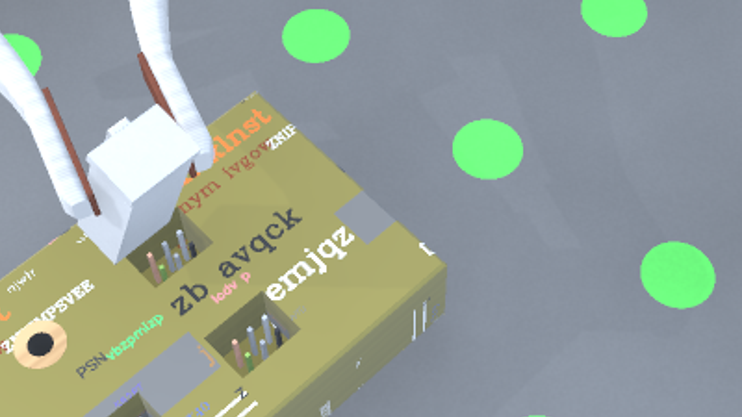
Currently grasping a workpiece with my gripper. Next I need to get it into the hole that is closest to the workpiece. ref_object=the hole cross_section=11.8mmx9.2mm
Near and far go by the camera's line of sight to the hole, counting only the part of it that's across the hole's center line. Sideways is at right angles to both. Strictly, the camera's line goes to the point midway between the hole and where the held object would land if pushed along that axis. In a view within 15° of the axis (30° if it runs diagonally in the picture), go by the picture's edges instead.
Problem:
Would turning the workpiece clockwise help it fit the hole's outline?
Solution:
Yes.
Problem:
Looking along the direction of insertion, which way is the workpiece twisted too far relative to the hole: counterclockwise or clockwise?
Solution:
counterclockwise
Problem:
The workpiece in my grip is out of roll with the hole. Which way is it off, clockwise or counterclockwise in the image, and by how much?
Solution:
Counterclockwise, by 4°.
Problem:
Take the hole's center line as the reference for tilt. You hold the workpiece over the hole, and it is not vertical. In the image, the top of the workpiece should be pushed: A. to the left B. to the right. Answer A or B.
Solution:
A
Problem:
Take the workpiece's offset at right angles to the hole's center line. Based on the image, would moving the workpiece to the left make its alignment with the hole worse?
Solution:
Yes
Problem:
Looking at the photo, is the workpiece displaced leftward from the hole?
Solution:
Yes
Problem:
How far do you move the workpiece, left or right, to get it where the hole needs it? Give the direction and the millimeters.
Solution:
5.1 mm right
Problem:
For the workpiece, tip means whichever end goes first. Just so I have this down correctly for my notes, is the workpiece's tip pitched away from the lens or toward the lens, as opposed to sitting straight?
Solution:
Away
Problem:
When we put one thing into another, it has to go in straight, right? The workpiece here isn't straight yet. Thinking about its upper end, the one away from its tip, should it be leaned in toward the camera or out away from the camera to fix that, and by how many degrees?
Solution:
Out away from the camera, 12 degrees.
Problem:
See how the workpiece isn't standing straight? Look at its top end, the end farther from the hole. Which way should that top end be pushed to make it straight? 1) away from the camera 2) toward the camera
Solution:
1
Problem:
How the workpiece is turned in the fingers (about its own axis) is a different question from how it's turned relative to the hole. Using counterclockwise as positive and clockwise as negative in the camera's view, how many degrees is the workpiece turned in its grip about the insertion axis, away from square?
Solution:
+20°
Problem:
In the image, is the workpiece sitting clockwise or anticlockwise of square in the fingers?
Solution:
anticlockwise
